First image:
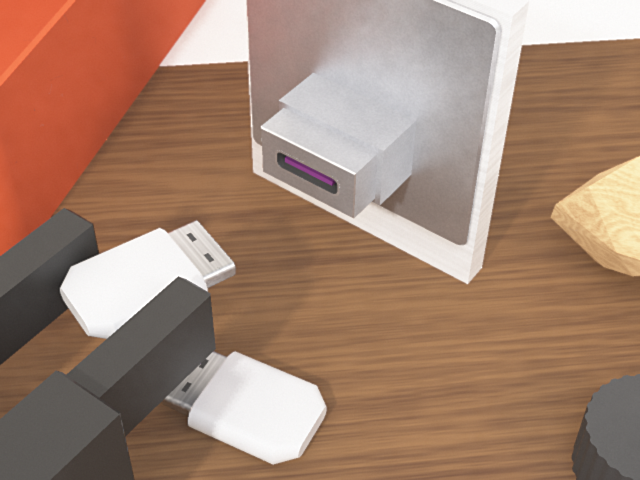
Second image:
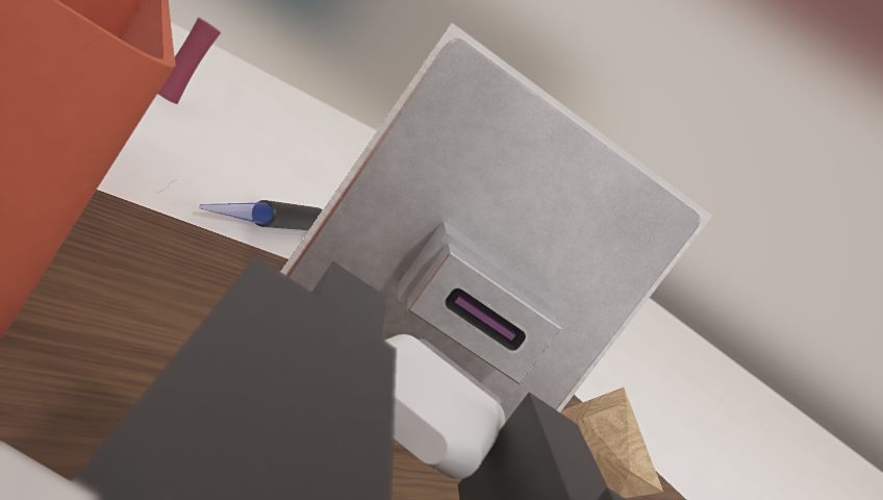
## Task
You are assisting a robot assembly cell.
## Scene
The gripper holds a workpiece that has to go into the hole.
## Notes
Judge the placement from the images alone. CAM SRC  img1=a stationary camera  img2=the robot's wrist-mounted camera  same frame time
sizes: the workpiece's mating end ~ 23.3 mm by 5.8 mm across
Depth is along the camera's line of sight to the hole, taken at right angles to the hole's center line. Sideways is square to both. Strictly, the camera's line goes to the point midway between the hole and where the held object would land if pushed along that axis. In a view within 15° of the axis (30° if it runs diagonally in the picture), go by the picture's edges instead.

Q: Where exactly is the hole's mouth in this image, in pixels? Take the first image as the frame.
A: [306, 173]
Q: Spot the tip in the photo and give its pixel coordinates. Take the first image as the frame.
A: [215, 247]
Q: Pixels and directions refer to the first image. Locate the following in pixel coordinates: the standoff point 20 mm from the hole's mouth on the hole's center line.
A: [267, 208]
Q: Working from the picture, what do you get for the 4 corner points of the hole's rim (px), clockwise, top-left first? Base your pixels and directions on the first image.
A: [276, 150], [337, 181], [337, 196], [277, 165]
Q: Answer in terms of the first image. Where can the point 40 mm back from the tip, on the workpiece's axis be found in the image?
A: [95, 301]
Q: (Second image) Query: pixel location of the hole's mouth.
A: [485, 319]
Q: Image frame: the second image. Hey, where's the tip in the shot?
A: [454, 378]
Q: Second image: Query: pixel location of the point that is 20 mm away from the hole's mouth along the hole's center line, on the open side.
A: [493, 343]
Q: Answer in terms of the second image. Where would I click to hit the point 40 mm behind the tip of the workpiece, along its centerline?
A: [409, 413]
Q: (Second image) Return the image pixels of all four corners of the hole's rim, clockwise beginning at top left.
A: [455, 285], [528, 334], [514, 353], [441, 304]
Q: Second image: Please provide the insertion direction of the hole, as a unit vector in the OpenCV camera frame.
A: [-0.04, -0.21, 0.98]
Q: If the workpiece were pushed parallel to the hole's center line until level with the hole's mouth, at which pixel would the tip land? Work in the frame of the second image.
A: [446, 328]
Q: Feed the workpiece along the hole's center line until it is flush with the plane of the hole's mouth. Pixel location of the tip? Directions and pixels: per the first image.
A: [289, 182]
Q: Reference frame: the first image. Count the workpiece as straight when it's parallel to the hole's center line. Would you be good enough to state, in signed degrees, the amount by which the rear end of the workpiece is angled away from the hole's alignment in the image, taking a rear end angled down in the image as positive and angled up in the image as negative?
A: -16.1°
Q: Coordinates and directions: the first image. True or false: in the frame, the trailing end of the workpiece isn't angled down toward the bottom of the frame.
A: True
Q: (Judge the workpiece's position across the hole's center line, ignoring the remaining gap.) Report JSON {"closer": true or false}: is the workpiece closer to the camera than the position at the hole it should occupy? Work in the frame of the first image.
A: {"closer": false}
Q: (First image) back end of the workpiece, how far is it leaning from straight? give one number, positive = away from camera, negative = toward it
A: +9.8°
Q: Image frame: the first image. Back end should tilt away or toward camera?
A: toward
